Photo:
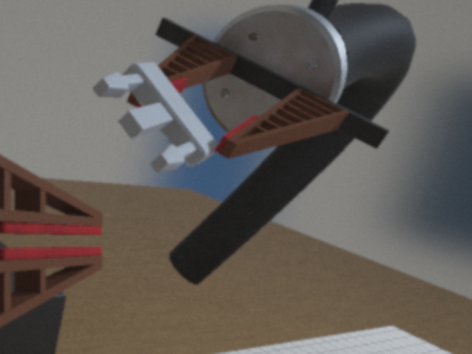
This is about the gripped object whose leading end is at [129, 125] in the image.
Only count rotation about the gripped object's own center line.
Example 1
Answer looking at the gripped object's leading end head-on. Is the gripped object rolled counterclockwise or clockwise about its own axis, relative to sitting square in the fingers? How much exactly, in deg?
22.8 degrees clockwise

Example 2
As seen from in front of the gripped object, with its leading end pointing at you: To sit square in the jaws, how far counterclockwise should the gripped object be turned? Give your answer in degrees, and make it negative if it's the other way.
22.8
